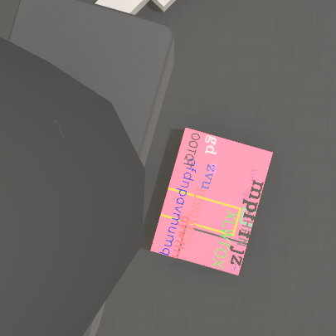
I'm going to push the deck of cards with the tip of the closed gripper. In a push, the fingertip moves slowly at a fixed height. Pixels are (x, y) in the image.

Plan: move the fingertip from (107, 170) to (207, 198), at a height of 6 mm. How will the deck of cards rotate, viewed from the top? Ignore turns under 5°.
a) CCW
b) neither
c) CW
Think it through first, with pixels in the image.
In the image, it goes mostly right.
The center of mass is at (210, 200).
The push's line passes through the center of mass.
Pushing right, through the center of mass, slides it with almost no turn.
Answer: b
